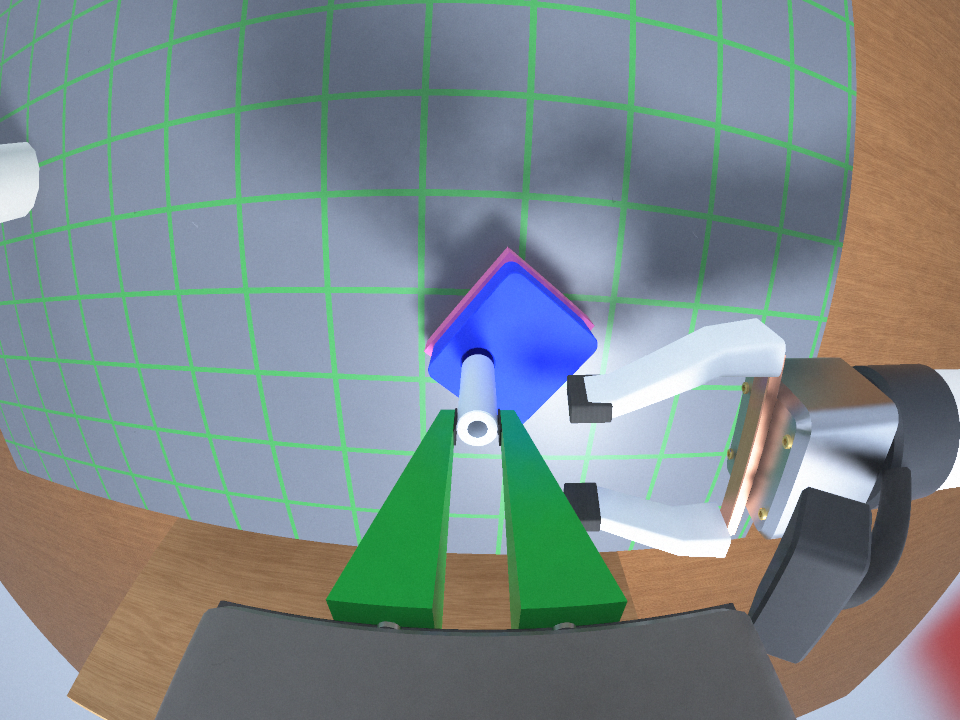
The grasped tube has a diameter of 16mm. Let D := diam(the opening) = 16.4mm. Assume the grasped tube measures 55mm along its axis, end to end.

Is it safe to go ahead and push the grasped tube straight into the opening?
Yes. It's lined up and straight, so guide it straight in.
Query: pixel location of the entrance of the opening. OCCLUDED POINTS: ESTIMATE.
(477, 363)
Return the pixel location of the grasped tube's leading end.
(477, 369)
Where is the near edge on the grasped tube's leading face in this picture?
(478, 354)
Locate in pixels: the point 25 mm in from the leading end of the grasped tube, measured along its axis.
(477, 393)
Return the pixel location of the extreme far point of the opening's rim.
(477, 378)
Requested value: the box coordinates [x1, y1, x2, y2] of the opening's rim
[461, 348, 494, 378]
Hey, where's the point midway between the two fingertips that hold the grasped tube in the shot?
(477, 416)
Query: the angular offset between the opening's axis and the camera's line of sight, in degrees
24
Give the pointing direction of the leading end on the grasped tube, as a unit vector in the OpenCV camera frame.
[0.00, -0.40, 0.92]
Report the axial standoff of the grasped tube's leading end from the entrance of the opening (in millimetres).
7
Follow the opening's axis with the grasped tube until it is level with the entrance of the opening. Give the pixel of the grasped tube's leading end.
(477, 363)
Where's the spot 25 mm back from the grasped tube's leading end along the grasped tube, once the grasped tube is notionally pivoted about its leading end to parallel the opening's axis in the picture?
(477, 393)
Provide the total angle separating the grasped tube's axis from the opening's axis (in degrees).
0
